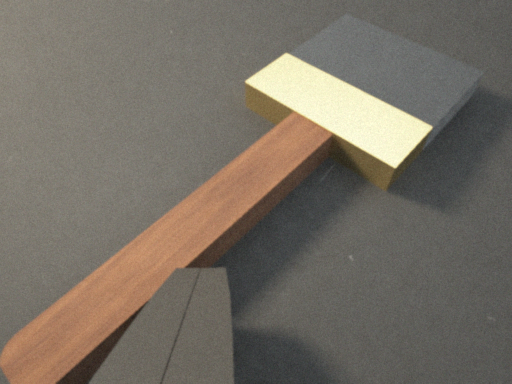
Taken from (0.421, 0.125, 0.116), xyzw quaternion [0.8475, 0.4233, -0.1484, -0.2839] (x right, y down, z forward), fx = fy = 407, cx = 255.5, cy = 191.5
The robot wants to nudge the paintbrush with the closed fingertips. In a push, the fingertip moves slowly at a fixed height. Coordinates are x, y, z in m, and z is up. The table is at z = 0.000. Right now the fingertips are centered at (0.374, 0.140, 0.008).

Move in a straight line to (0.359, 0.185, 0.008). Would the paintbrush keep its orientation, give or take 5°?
Yes.

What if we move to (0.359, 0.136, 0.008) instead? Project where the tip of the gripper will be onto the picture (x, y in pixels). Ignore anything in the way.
(166, 261)
